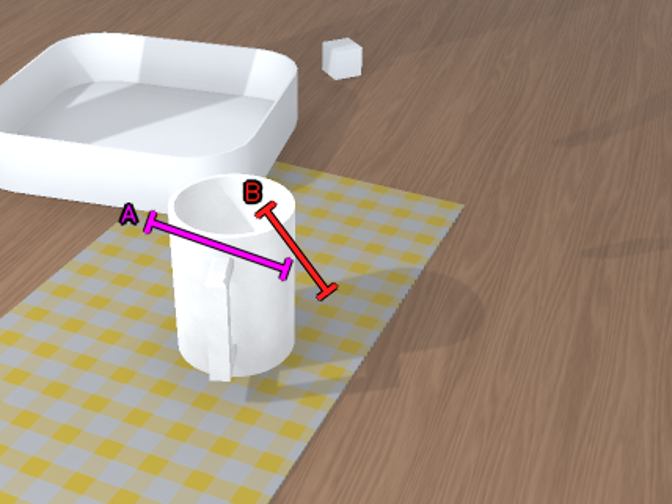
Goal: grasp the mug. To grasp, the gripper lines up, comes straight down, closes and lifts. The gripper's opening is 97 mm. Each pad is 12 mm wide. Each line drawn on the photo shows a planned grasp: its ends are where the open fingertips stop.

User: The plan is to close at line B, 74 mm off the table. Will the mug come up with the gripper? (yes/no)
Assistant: no
